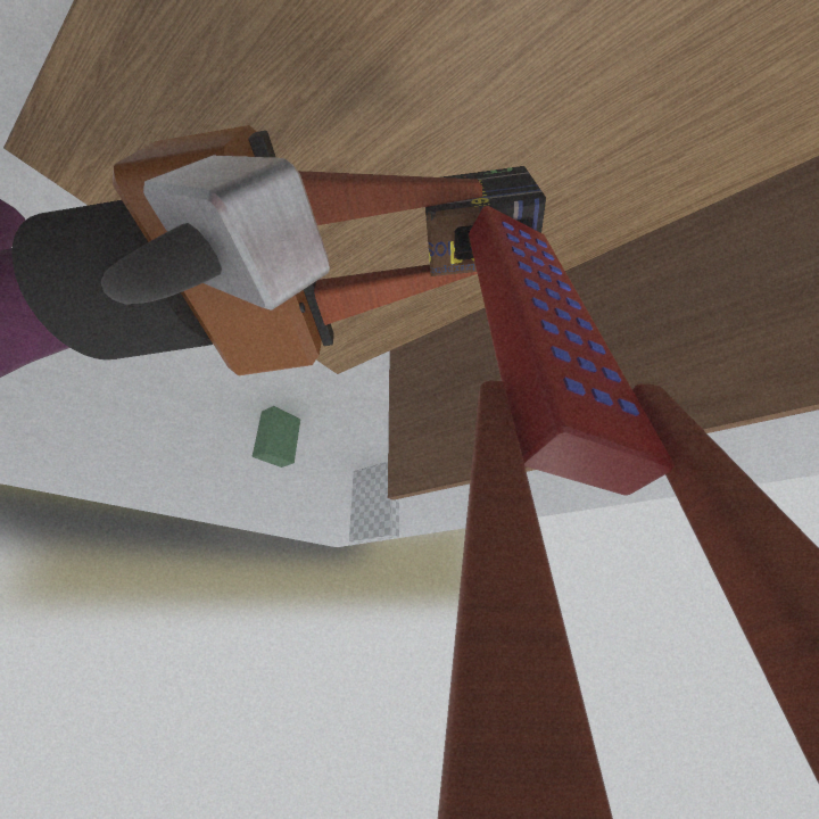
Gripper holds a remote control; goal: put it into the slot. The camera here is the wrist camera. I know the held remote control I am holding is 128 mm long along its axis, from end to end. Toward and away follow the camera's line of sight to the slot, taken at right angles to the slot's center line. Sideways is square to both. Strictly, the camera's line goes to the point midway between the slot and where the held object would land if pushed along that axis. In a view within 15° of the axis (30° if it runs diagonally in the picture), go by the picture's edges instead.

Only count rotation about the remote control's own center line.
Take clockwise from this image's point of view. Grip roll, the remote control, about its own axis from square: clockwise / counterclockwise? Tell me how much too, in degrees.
clockwise, 23°
